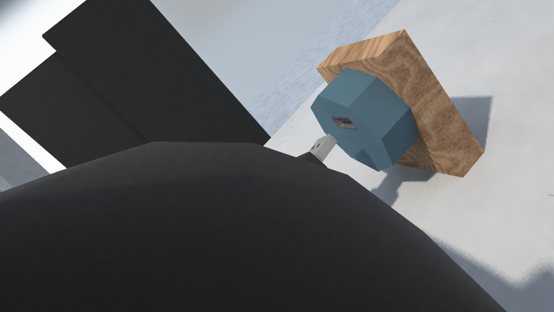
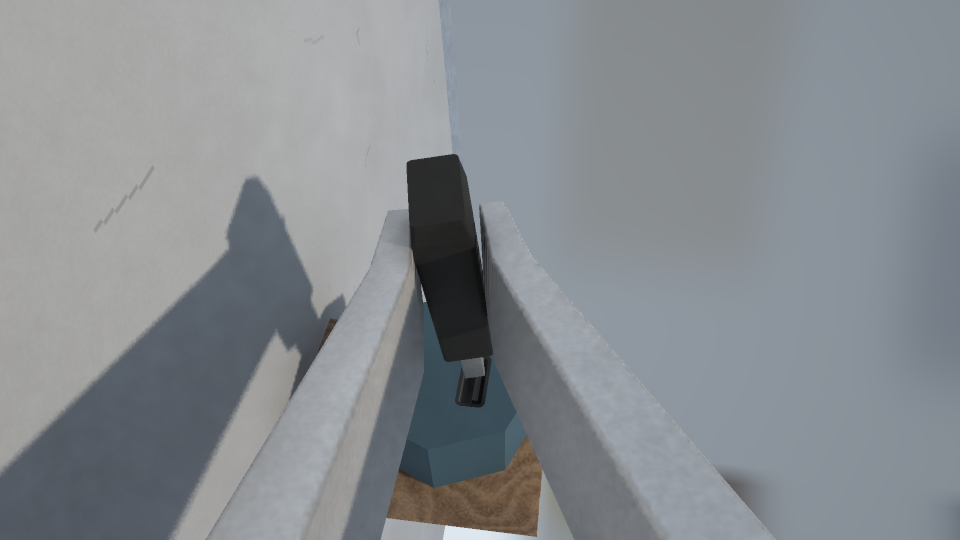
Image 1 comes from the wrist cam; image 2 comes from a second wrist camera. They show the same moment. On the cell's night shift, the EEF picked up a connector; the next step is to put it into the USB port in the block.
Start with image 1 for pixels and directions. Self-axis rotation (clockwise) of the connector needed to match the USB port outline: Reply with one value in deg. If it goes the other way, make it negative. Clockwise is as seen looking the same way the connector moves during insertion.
13

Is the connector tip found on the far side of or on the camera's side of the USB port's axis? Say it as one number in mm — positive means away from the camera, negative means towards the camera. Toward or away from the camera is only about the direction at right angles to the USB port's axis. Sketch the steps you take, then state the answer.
Image 1: leading end at [327, 139], USB port at [343, 123]
Image 2: leading end at [472, 353], USB port at [473, 380]
Let g be the gap along the axis, d the offset away from image 1's camera, and s the offset to the right in image 1
s ≈ -0.1 mm
In image 1 it looks 9.2 mm out along the axis: 0.94 g + 0.35 d = 9.2
In image 2 it looks 5.8 mm out along the axis: 0.58 g + 0.8 d - 0.17 s = 5.8
Solving: g = 9.7 mm, d = 0.2 mm
Answer: 0.2

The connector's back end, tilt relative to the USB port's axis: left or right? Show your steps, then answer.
Leading end at [327, 139]
10 mm back along its center line: [313, 158]
If it were straight, that would be at [310, 157]
The difference has a component of 2.8 px right
At about 2.55 px/mm, that's 2.8 / 2.55 = 1.1 mm
Its back end leans asin(1.1 / 10) = 6° that way, so its leading end points left
Answer: right

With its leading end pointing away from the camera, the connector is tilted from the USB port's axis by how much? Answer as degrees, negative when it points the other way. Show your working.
Leading end at [327, 139]
10 mm back along its center line: [313, 158]
If it were straight, that would be at [310, 157]
The difference has a component of 0.8 px towards the camera
At about 0.62 px/mm, that's 0.8 / 0.62 = 1.3 mm
Its back end leans asin(1.3 / 10) = 7° that way, so its leading end points away from the camera
Answer: 7

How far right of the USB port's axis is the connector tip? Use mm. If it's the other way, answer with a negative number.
-0.1

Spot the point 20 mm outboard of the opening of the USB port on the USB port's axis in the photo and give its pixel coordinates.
[310, 158]

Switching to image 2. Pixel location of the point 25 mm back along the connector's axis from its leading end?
[457, 289]

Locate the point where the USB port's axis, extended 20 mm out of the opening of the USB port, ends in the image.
[470, 324]

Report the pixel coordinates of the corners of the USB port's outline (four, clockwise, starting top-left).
[466, 356], [488, 358], [481, 404], [458, 402]

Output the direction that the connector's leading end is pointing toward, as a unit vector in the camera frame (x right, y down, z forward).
[0.10, 0.58, 0.81]

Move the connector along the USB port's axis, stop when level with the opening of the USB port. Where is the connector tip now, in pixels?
[473, 379]

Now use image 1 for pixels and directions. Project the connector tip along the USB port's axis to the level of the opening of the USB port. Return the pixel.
[343, 123]
